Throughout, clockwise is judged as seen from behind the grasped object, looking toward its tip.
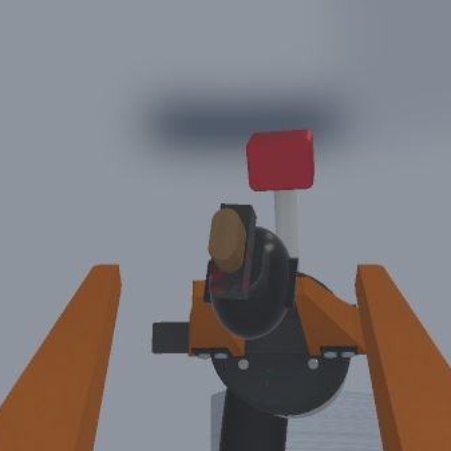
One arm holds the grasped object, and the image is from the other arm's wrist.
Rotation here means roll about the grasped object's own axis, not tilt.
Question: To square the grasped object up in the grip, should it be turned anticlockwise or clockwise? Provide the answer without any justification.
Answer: Clockwise
